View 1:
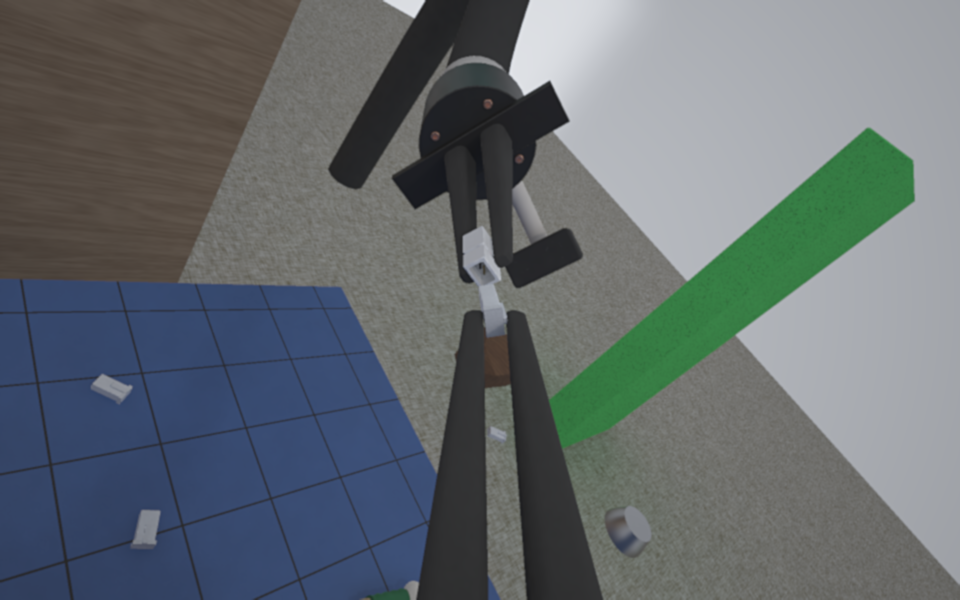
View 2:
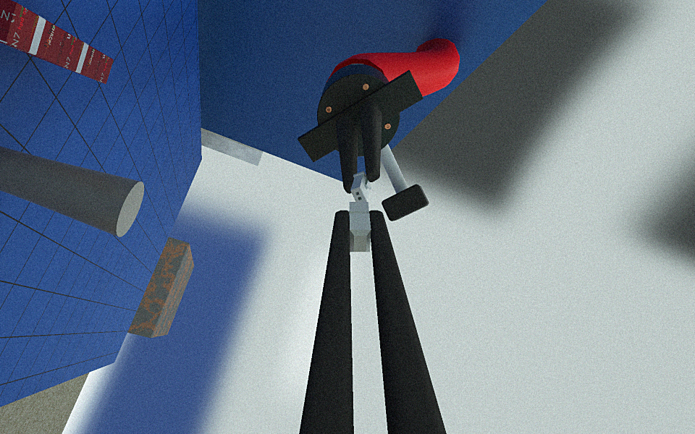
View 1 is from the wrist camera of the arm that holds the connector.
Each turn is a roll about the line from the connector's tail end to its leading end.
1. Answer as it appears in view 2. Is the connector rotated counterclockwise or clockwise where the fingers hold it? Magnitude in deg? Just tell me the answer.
Clockwise, 7 deg
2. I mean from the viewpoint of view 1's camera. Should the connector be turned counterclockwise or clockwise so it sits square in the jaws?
Clockwise
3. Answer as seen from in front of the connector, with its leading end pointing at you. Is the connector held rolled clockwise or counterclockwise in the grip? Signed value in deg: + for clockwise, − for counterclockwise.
7
